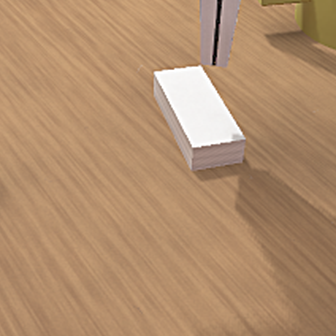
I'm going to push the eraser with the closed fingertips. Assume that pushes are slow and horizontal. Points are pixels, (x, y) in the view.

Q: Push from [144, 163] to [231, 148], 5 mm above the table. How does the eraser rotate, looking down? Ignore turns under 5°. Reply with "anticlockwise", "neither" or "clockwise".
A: anticlockwise
